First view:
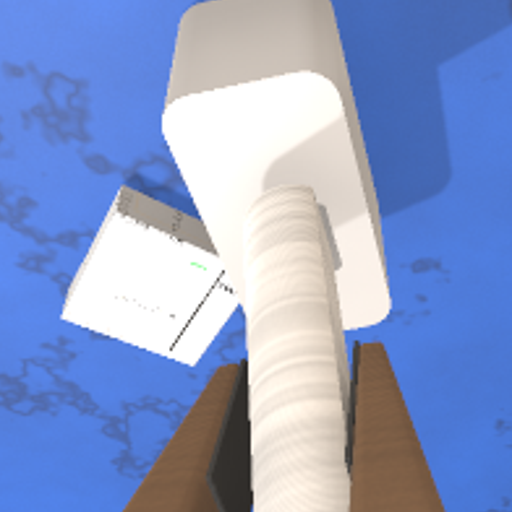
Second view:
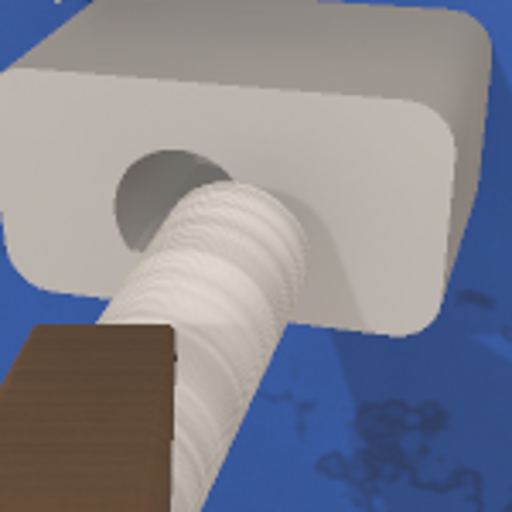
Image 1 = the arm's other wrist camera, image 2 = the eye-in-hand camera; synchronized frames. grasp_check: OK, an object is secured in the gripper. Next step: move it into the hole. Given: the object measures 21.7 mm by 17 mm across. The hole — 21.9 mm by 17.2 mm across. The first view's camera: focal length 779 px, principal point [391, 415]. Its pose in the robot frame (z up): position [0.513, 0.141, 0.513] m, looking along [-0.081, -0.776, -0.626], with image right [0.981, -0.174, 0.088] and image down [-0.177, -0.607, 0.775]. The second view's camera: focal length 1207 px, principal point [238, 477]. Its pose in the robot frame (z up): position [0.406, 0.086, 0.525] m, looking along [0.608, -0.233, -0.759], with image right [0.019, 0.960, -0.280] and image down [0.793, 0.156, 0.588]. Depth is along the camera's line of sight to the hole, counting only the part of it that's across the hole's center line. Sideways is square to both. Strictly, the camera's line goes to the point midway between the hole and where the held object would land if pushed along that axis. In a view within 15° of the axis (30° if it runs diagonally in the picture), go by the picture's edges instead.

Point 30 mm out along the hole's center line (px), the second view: [110, 316]
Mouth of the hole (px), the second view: [182, 219]
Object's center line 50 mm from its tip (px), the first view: [312, 403]
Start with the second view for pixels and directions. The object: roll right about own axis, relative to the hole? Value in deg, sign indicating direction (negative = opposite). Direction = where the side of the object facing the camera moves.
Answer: 0
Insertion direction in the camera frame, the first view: [-0.09, -0.77, 0.63]
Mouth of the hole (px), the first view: [307, 242]
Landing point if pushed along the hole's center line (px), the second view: [253, 225]
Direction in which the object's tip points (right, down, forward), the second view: [0.28, -0.63, 0.72]
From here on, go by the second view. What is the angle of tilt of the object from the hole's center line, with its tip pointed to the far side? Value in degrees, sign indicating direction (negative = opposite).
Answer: -3
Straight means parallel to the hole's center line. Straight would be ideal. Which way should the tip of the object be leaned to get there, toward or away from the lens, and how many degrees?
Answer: Away from the lens, 3°
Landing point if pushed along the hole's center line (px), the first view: [294, 203]
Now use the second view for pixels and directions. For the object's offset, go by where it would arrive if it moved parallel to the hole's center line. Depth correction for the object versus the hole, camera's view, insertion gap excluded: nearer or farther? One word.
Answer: farther
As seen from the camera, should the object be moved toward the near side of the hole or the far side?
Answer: far
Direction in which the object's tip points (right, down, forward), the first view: [-0.14, -0.76, 0.63]
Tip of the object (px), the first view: [294, 227]
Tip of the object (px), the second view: [236, 252]
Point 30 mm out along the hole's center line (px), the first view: [310, 333]
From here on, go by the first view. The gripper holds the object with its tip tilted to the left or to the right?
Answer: The tip is tilted to the left.
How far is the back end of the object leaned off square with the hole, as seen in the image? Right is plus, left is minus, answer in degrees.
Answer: 3°
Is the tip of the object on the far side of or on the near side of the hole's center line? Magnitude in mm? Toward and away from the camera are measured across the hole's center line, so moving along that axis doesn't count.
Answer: Near side, 10.6 mm
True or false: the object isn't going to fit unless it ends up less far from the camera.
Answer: False
